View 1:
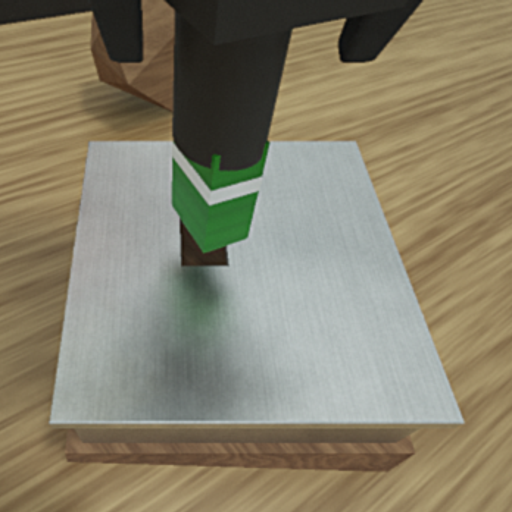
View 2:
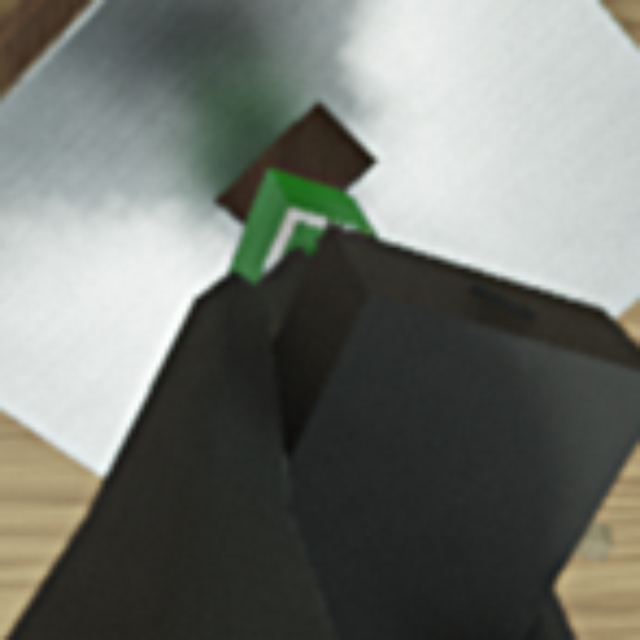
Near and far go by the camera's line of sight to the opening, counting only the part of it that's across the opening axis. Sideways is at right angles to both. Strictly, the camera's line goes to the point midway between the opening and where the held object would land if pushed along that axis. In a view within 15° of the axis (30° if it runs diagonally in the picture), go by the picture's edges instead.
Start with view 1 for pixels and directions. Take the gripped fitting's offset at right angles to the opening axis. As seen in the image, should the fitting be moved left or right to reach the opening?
Left
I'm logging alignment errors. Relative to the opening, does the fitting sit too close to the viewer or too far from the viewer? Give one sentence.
It sits too close to the viewer.
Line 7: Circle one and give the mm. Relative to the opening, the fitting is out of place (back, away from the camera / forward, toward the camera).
Forward, toward the camera, 5.4 mm
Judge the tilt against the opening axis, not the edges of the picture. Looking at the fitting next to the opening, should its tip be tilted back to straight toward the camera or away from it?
Its tip should be tilted back away from the camera.
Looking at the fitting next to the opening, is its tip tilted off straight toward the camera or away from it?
Its tip is tilted off toward the camera.
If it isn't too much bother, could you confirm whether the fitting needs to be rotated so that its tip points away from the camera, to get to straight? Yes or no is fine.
Yes
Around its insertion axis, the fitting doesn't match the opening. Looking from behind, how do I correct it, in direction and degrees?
Clockwise by 23°
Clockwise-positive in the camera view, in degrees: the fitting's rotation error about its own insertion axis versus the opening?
-23°
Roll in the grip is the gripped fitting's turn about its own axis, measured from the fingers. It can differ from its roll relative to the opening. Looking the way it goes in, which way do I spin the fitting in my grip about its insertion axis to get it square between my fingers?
Clockwise
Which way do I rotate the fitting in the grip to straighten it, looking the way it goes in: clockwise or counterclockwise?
clockwise
